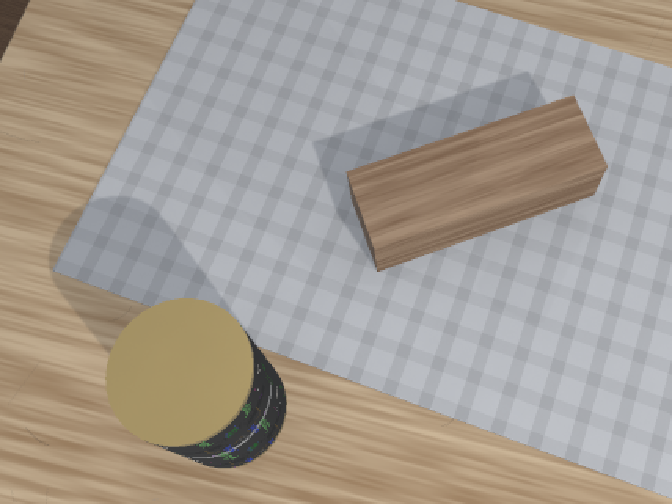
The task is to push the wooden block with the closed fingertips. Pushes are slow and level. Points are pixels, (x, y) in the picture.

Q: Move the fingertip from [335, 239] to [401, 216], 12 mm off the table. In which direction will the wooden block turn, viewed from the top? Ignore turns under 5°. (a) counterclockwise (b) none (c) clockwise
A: b
